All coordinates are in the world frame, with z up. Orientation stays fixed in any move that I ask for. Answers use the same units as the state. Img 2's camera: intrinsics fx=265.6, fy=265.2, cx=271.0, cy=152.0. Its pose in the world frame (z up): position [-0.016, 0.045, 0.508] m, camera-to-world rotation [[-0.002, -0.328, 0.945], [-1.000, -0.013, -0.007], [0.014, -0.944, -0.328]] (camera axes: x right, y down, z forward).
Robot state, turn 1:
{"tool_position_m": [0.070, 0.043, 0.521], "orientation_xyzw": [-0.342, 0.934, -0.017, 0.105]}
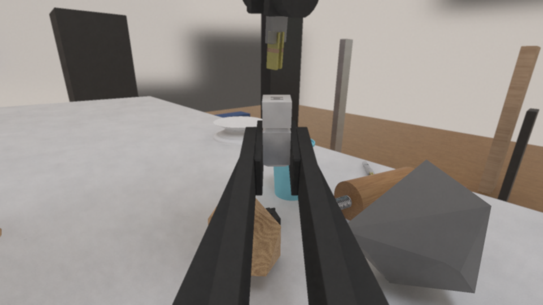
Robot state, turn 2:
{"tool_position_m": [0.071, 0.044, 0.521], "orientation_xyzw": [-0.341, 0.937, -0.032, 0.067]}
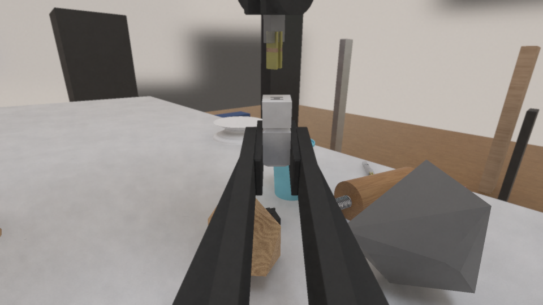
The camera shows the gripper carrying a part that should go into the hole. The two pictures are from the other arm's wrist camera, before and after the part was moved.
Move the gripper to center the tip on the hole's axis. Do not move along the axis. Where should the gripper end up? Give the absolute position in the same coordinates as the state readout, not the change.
[0.070, 0.043, 0.521]
